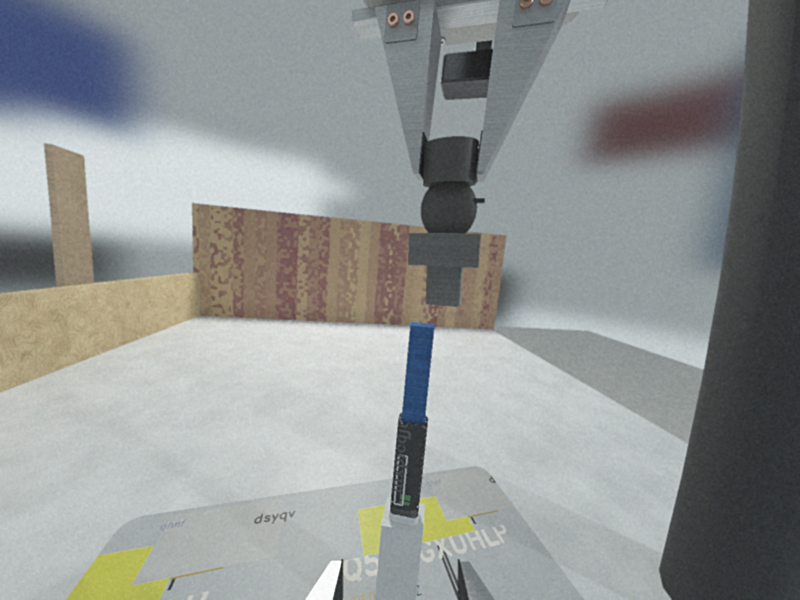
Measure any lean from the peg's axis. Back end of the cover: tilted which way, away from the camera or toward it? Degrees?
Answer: Toward the camera, 4°
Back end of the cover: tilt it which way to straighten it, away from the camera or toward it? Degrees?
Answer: Away from the camera, 4°
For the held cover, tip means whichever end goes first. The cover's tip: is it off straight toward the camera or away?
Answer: Away, by 4°.
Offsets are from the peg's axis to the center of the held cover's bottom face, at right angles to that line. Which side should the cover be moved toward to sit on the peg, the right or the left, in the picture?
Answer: left
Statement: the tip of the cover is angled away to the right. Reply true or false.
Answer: true
